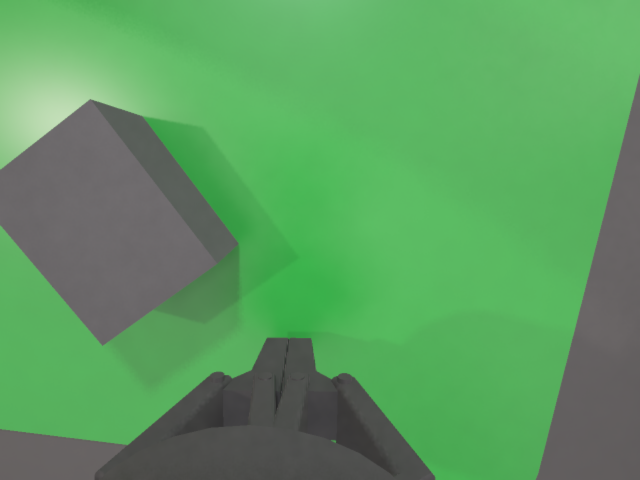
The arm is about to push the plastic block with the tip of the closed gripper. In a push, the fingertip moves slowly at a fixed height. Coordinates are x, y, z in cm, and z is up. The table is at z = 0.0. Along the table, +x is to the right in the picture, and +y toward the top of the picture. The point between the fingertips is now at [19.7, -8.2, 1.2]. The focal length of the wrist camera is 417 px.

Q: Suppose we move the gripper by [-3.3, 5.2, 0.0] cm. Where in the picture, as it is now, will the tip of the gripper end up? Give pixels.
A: [203, 231]

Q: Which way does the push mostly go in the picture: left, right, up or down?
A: up

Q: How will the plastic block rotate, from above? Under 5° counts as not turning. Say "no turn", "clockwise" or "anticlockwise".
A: anticlockwise

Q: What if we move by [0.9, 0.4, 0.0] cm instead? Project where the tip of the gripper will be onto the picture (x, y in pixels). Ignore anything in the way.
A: [310, 346]

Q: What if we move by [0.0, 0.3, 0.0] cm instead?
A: [288, 348]
